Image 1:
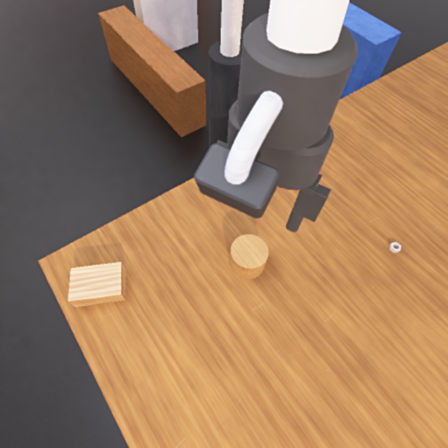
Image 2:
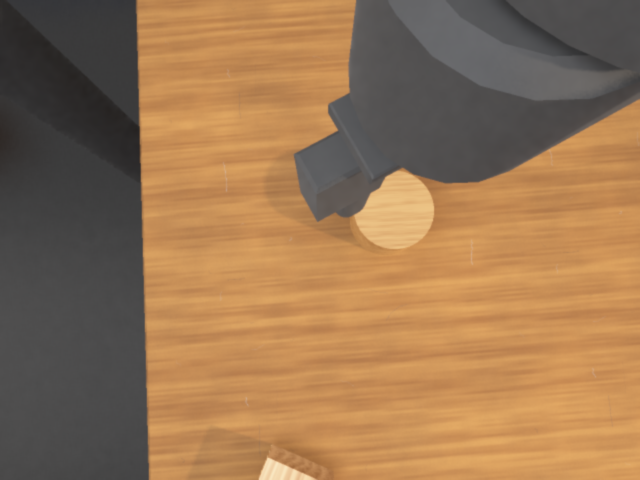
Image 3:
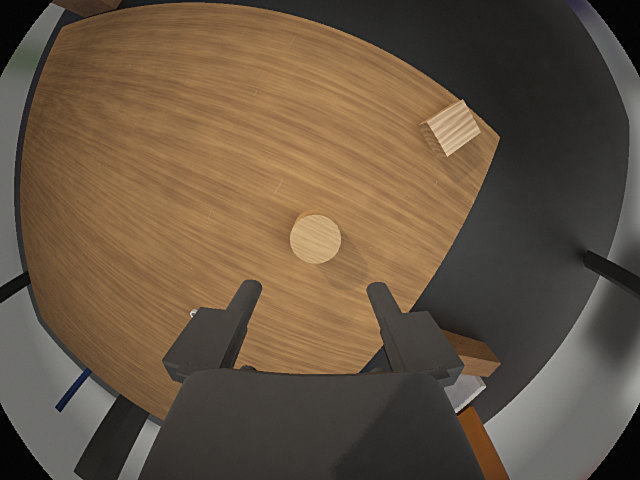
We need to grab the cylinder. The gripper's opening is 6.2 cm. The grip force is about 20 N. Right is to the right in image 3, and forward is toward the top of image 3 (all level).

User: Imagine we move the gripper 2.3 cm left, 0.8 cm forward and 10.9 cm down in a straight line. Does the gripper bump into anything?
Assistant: Yes
